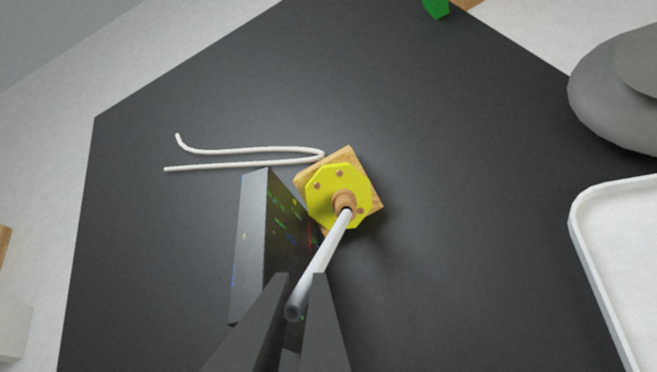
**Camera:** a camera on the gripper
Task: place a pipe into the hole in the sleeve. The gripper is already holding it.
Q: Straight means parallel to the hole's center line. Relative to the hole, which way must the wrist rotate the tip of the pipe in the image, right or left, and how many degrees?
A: Left, 11.8 degrees

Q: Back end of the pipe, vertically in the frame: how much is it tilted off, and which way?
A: 1.7°, down

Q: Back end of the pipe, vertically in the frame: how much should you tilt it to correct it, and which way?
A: 1.7°, up

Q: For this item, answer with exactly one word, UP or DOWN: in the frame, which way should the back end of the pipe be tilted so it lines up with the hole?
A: UP
